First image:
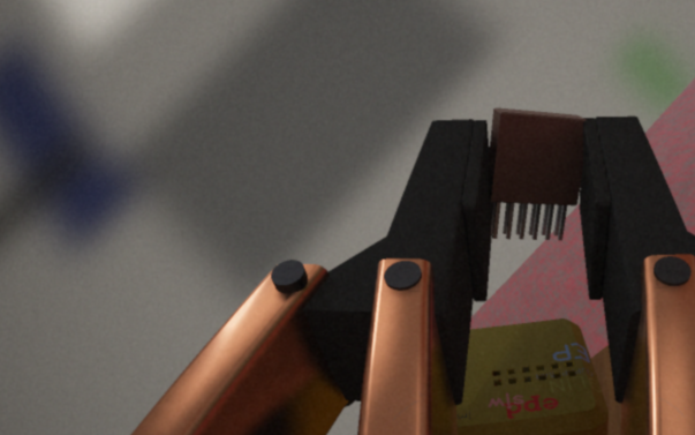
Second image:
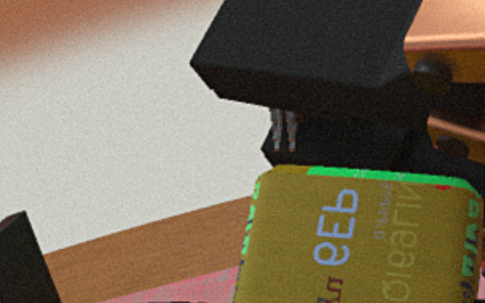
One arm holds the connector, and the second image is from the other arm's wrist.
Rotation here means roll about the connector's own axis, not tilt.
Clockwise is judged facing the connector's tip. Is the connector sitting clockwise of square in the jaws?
yes
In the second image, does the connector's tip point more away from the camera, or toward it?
toward
